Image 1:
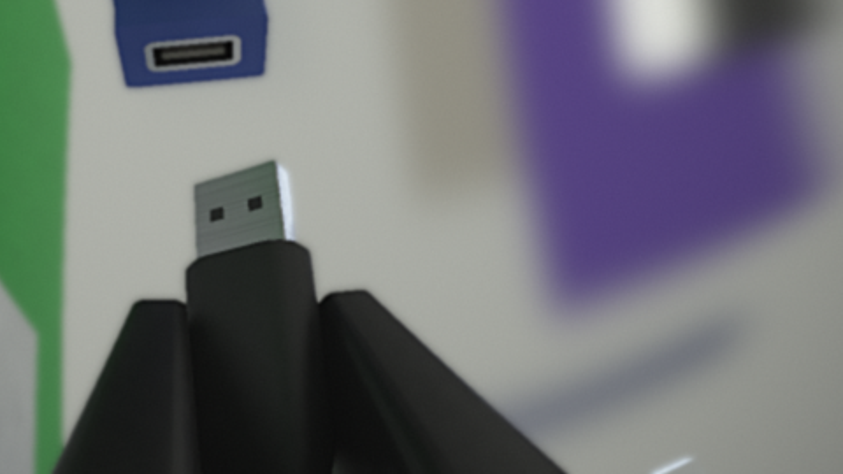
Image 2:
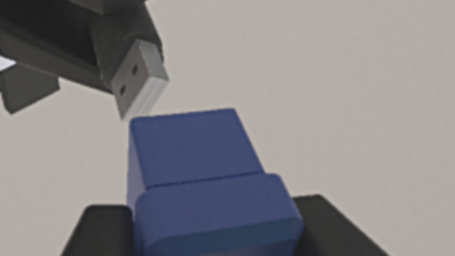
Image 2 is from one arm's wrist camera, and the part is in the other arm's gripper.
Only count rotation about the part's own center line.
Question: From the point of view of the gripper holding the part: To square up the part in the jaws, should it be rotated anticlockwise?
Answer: no
